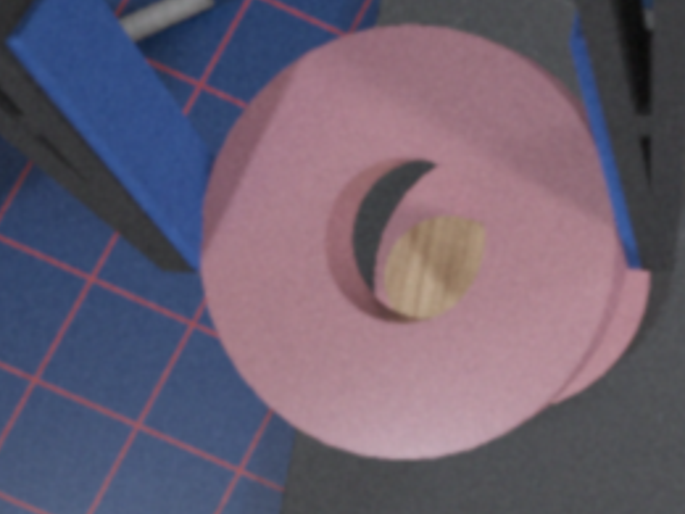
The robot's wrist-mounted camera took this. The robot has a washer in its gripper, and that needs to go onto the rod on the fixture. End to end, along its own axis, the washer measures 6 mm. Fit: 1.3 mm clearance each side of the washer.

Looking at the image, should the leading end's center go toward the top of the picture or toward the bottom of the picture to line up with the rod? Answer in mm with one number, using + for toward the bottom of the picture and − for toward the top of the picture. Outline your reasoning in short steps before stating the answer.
Leading end at x=427, y=238, rod at x=446, y=275
Gap along the axis ≈ 22.5 mm
Pushed straight on, it lands at x=470, y=243
Its miss has a component of 32.4 px toward the top of the picture
Scale that way ≈ 7.03 px/mm
Offset = 32.4 / 7.03 = 4.6 mm
Final answer: 4.6
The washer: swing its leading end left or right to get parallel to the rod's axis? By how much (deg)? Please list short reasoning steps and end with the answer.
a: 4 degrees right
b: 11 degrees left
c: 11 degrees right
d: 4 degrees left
Leading end at x=427, y=238
10 mm back along its center line: x=387, y=241
If it were straight, that would be at x=404, y=235
The difference has a component of 17.0 px left
At about 9.13 px/mm, that's 17.0 / 9.13 = 1.9 mm
Its back end leans asin(1.9 / 10) = 11° that way, so its leading end points right
Final answer: b
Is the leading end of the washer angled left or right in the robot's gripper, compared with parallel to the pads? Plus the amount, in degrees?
right, 5 degrees
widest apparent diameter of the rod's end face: 124 px
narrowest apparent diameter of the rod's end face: 117 px
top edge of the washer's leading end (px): x=430, y=33
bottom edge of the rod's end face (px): x=443, y=335
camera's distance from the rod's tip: 16.2 cm
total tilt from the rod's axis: 12 degrees
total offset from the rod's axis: 5.6 mm
